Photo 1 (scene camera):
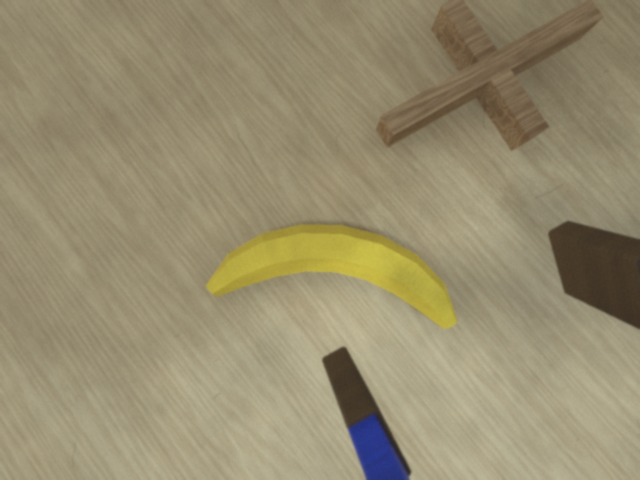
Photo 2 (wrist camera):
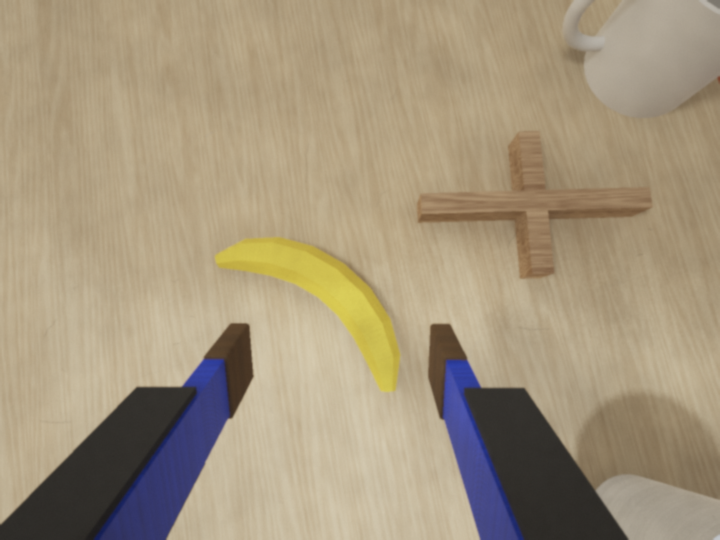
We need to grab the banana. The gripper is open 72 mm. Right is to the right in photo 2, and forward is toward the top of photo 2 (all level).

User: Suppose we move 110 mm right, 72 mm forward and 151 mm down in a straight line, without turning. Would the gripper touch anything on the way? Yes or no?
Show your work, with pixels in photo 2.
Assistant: Path of the gripper's tip: [340, 351] to [490, 252]
Height above the table: 122 mm to -29 mm
After 139 mm, a finger hits the cross-shaped part at [530, 254].
Answer: Yes
